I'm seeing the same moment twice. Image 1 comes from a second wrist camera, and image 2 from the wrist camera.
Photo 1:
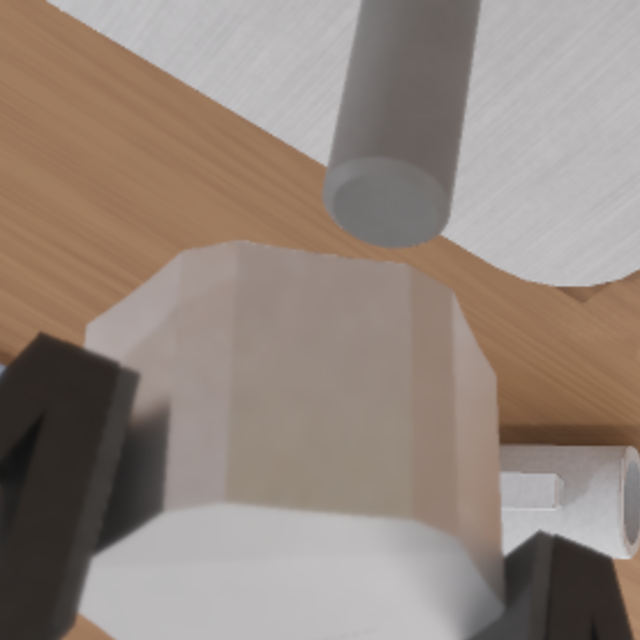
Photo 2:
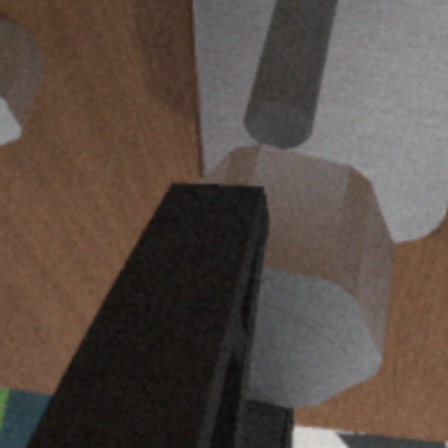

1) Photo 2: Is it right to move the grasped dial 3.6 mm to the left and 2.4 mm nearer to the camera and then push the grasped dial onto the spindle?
No. Swing the grasped dial's back end 2° to the right and 8° further from the camera, pivoting on its leading end. Then make that move, and guide it straight on.
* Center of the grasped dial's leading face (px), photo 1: (296, 361)
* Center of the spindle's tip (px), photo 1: (385, 212)
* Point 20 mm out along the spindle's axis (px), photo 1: (343, 451)
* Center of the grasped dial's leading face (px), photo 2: (286, 226)
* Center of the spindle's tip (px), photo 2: (276, 130)
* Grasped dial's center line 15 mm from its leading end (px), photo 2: (265, 323)
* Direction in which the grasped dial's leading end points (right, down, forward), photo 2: [0.07, -0.78, 0.62]
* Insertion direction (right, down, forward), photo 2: [0.07, -0.86, 0.50]
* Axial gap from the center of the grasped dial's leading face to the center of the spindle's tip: 12.6 mm
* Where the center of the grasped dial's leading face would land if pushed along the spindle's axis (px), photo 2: (301, 148)
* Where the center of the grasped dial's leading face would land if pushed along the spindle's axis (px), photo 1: (325, 216)
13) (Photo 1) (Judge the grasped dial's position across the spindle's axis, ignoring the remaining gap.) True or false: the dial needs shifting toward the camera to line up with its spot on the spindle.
True
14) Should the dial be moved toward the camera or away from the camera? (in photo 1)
toward the camera
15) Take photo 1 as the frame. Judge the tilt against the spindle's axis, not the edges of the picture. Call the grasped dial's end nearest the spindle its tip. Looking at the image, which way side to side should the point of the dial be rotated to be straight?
Right
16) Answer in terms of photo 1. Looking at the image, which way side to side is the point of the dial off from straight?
Left
